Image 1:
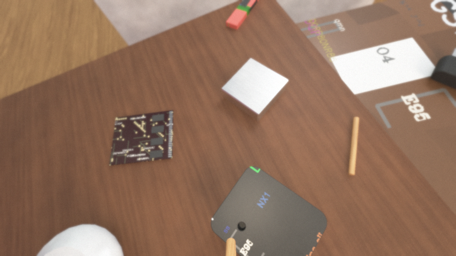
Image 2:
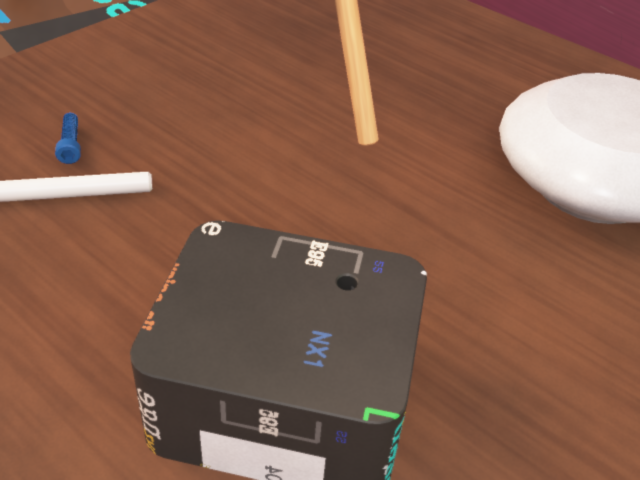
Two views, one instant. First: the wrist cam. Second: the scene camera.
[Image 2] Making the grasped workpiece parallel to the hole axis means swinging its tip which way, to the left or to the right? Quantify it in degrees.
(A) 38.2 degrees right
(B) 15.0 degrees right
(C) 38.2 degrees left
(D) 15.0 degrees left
D
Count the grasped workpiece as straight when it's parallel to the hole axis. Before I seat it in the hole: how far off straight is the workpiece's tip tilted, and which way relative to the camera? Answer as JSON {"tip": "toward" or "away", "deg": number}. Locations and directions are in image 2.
{"tip": "toward", "deg": 15.9}
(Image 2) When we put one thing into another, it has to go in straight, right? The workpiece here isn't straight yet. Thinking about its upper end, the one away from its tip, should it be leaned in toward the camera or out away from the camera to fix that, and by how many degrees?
In toward the camera, 15.9 degrees.
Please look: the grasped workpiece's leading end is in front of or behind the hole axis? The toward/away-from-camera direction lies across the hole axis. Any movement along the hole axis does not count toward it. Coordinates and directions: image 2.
behind
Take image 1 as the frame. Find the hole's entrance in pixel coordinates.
(241, 226)
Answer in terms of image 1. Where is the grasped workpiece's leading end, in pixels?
(230, 242)
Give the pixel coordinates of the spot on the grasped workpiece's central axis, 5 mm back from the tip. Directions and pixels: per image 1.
(230, 247)
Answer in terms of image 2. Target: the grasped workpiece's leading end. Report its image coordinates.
(368, 142)
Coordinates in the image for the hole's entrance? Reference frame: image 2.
(347, 281)
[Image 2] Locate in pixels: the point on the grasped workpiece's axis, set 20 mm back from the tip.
(355, 59)
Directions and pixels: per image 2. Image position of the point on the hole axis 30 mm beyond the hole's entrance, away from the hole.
(356, 196)
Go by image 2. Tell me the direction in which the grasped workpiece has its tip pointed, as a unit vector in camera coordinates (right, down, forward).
[0.18, 0.89, 0.42]
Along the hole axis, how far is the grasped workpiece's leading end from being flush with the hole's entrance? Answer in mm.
43 mm
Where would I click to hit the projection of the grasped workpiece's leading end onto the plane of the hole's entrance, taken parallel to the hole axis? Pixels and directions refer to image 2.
(353, 270)
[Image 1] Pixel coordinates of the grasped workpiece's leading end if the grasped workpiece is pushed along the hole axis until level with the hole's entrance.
(236, 231)
